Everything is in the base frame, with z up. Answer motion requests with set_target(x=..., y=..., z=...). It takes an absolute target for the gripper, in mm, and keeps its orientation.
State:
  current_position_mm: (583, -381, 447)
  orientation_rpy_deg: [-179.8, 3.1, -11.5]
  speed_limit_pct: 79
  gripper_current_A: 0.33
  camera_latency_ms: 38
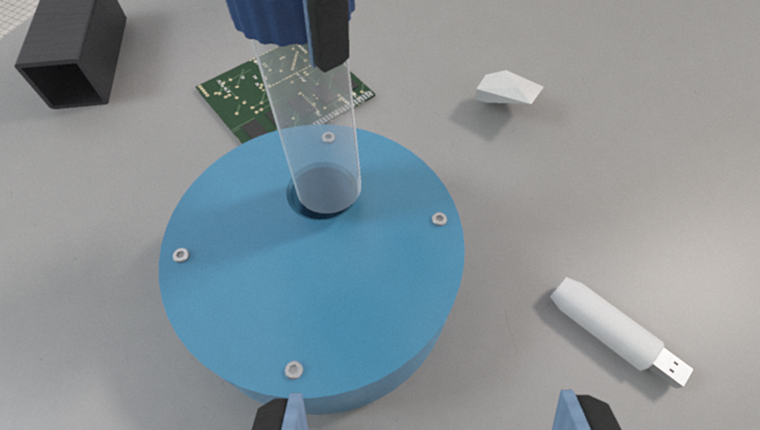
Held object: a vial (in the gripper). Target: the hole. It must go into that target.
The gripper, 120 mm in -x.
set_target(x=463, y=-381, z=447)
